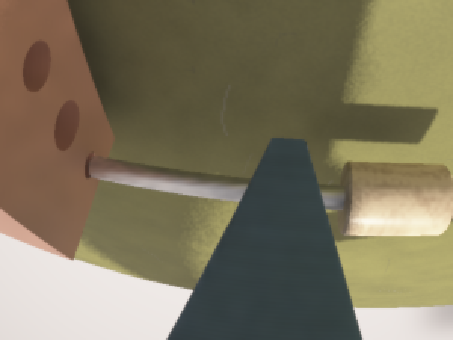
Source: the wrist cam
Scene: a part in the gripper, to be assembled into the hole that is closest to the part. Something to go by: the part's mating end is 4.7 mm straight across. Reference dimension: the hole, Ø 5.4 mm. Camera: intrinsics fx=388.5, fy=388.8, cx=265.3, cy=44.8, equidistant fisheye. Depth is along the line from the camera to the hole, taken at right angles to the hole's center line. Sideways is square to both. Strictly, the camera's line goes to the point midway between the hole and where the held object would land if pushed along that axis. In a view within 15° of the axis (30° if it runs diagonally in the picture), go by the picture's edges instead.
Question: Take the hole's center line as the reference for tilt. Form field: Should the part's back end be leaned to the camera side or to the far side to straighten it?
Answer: The back end should be leaned 6° to the far side.

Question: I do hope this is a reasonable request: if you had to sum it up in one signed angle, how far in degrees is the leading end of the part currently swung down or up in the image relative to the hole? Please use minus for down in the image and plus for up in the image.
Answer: -3°
